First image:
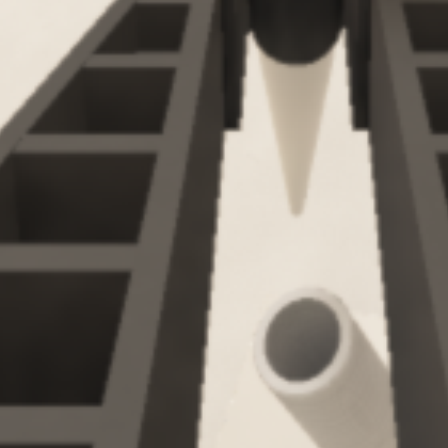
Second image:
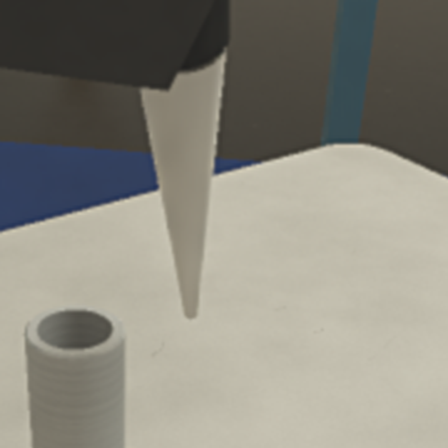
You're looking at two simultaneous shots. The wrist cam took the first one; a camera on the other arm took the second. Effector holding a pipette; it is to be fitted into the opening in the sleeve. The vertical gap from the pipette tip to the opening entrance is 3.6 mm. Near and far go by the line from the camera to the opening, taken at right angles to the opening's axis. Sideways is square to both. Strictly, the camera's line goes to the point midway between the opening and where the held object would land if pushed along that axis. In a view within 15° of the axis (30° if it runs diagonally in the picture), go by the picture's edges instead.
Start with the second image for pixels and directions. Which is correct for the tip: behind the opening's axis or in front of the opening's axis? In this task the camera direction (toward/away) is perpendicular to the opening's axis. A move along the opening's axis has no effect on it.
In front
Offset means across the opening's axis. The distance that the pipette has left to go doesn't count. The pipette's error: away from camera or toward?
Toward the camera.
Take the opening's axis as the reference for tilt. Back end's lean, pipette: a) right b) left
b
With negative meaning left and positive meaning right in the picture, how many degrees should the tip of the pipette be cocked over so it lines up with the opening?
-5°
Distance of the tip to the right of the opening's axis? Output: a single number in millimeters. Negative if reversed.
17.6
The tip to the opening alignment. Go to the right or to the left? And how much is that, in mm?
17.6 mm left
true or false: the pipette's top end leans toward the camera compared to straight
true
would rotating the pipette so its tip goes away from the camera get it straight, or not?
no
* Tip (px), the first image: [296, 210]
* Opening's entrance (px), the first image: [302, 339]
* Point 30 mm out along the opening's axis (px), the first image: [224, 234]
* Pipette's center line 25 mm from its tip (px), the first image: [296, 123]
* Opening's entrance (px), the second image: [75, 329]
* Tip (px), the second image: [191, 313]
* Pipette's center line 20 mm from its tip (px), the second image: [186, 218]
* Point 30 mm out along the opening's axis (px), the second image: [69, 141]
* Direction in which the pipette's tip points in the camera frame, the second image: [0.01, 0.59, 0.81]
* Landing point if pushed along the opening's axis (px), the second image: [190, 334]
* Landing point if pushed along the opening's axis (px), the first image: [304, 222]
